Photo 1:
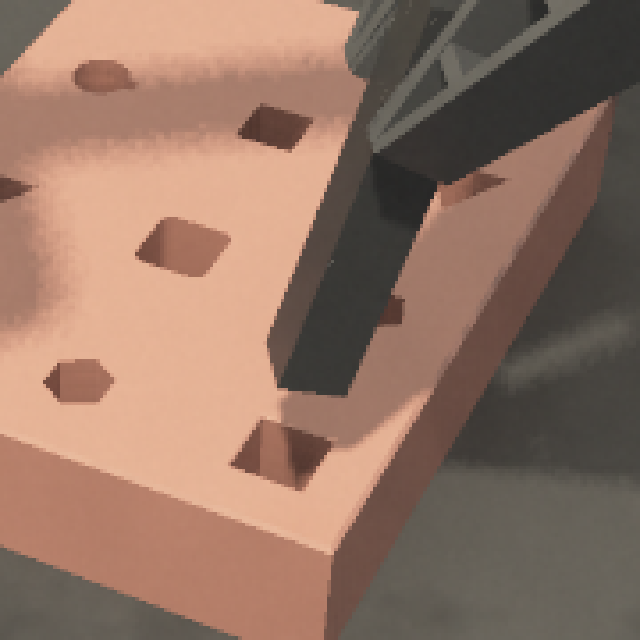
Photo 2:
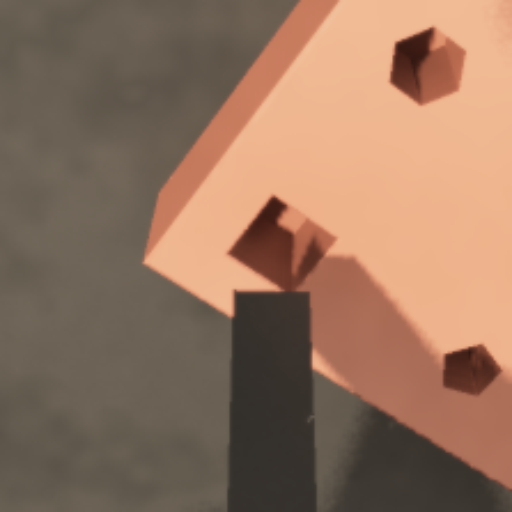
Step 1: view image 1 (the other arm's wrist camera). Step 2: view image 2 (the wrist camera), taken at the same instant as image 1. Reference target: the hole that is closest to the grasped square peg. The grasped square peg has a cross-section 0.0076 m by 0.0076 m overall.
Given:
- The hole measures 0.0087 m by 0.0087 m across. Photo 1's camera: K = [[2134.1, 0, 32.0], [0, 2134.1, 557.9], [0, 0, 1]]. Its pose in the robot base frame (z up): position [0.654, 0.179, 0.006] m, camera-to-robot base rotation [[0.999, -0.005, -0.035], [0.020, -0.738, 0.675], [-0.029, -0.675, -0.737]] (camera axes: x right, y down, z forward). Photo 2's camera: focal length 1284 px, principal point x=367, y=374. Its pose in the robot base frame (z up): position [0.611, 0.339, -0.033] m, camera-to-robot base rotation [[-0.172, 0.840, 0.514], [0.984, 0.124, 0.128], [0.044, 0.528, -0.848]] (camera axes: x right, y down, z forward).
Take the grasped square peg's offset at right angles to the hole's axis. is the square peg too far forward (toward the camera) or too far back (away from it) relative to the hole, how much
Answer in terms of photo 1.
too far forward, 0.6 mm
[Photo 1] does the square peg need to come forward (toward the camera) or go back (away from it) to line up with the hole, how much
back, 0.6 mm
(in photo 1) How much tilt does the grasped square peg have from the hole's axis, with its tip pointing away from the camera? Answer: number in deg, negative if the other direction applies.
-5.0
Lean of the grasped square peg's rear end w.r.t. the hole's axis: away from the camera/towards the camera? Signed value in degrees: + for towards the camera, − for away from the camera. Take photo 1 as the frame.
-5.0
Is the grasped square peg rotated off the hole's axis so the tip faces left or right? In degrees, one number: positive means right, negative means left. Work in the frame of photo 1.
-14.2
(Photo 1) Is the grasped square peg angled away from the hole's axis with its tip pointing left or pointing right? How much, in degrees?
14.2° left
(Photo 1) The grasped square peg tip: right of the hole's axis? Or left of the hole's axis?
right
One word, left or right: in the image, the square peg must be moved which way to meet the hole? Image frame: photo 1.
left
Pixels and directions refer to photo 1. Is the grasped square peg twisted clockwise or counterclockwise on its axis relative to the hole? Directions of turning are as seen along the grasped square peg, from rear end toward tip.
counterclockwise
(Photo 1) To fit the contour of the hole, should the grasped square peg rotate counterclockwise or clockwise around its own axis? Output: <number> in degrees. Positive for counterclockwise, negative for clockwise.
-33.2
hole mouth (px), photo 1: x=281, y=452
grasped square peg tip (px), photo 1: x=305, y=369
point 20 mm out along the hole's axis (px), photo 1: x=293, y=314
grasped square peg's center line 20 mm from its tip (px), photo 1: x=368, y=217
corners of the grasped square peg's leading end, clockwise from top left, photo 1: x=265, y=341, x=333, y=350, x=346, y=397, x=277, y=388
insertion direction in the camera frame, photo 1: [0.03, 0.68, 0.74]
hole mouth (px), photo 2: x=282, y=247
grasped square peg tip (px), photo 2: x=270, y=318
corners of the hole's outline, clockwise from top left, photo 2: x=273, y=196, x=337, y=239, x=291, y=296, x=227, y=254
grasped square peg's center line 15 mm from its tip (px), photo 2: x=270, y=430
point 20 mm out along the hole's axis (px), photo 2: x=280, y=339
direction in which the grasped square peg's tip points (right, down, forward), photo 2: [-0.05, -0.73, 0.68]
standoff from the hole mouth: 13.1 mm
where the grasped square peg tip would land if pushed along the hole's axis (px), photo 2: x=272, y=259
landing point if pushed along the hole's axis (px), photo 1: x=297, y=457
